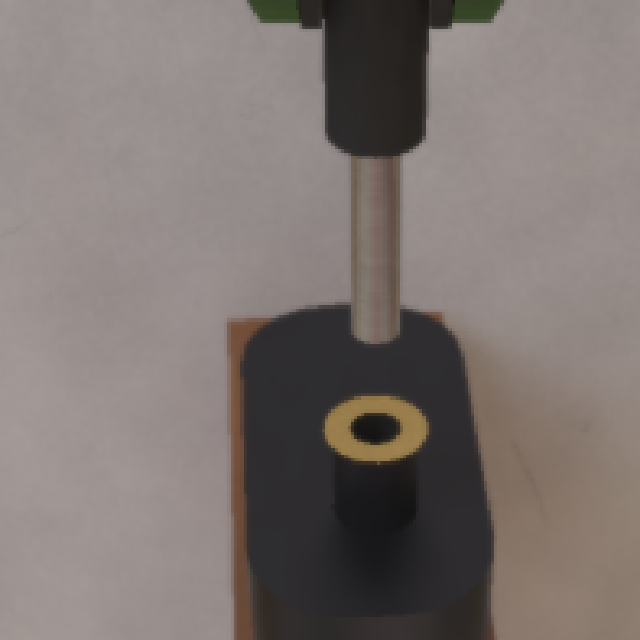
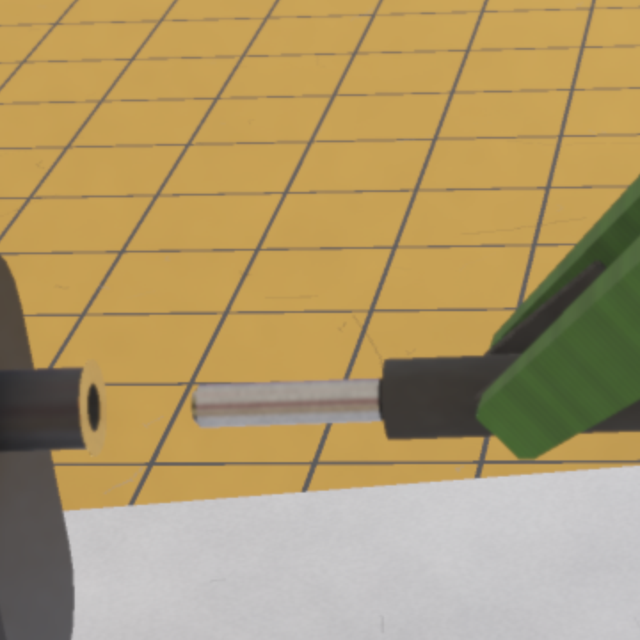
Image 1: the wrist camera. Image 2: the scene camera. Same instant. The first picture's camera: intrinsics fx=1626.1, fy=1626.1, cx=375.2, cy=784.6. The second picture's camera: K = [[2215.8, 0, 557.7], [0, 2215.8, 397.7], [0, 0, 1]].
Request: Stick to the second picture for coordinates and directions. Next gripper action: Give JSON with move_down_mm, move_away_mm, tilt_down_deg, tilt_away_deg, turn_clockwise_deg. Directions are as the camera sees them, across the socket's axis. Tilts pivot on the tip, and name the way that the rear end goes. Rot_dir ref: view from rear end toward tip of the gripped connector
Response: {"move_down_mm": -0.2, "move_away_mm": -0.1, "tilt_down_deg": 0, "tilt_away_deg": 0, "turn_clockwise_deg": 0}
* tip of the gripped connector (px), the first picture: (375, 335)
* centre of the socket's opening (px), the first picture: (375, 428)
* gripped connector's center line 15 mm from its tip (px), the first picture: (375, 168)
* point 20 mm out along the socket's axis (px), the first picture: (375, 223)
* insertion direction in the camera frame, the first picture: [0.00, 0.63, 0.78]
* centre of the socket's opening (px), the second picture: (93, 407)
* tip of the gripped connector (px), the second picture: (194, 406)
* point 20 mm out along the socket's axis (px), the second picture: (306, 400)
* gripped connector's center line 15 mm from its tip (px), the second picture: (355, 400)
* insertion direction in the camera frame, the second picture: [-1.00, 0.04, 0.07]
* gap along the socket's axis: 9 mm
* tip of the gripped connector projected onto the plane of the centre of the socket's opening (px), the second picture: (93, 410)
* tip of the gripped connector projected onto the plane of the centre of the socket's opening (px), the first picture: (375, 426)
